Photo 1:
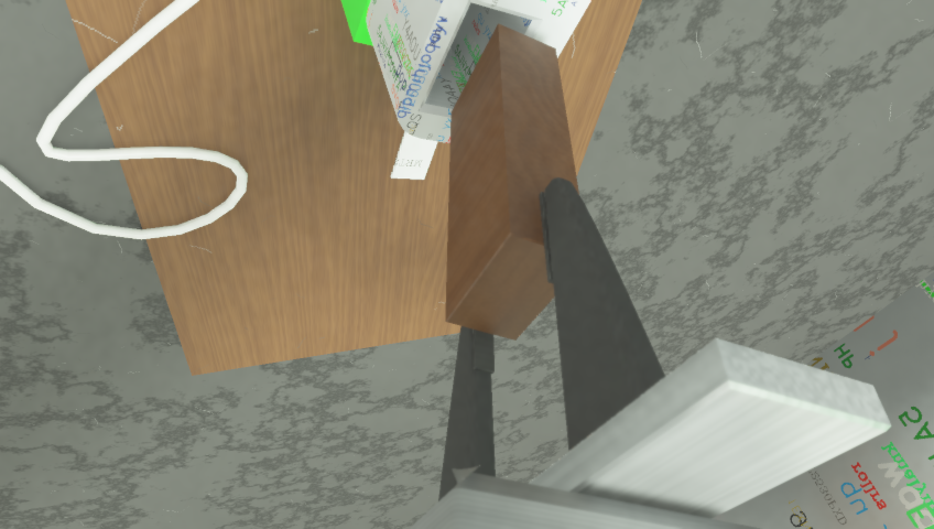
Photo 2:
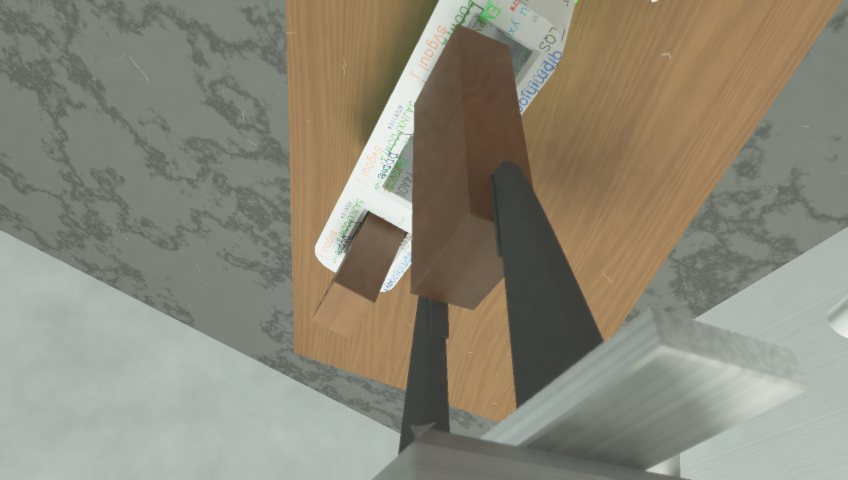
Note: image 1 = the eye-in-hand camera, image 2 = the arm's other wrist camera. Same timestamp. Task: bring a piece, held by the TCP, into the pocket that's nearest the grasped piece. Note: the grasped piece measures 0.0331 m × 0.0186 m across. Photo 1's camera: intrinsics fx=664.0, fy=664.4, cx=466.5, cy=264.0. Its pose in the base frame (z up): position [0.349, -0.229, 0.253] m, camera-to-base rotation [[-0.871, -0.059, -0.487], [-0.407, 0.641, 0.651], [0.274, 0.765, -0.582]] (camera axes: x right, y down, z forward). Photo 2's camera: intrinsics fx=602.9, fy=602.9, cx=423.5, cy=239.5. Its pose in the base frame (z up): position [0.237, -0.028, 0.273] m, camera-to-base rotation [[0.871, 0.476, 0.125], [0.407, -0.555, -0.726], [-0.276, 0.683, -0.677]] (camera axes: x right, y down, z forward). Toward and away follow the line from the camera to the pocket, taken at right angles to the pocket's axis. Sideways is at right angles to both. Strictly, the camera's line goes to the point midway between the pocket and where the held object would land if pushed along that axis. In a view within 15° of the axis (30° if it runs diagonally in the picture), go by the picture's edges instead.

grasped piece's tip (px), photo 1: (501, 81)
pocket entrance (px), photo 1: (478, 67)
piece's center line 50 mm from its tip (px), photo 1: (507, 195)
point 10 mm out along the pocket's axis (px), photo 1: (488, 87)
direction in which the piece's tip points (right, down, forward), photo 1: [0.00, -0.75, 0.66]
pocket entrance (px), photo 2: (478, 79)
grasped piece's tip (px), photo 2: (459, 75)
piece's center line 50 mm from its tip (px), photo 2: (466, 178)
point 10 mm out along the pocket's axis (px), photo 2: (472, 94)
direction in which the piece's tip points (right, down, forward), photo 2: [0.00, -0.75, 0.66]
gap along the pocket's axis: 4.6 mm
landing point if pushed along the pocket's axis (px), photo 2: (462, 68)
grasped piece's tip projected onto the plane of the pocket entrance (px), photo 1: (496, 72)
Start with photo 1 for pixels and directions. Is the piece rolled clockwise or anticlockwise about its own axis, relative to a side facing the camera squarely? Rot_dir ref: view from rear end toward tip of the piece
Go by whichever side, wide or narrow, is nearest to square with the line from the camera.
clockwise
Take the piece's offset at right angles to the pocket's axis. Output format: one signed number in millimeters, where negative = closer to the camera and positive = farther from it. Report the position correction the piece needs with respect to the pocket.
-5.0
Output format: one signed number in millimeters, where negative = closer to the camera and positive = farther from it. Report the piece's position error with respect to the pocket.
5.0
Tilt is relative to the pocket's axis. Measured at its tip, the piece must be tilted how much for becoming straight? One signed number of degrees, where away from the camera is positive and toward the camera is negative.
-10°
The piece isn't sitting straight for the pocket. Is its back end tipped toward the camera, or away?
Toward
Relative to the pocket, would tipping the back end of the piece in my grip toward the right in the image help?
Yes
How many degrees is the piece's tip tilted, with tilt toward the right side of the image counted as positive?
13°
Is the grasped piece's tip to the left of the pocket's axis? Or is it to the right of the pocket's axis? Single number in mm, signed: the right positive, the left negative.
4.2
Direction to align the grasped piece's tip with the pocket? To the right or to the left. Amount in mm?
left, 4.2 mm
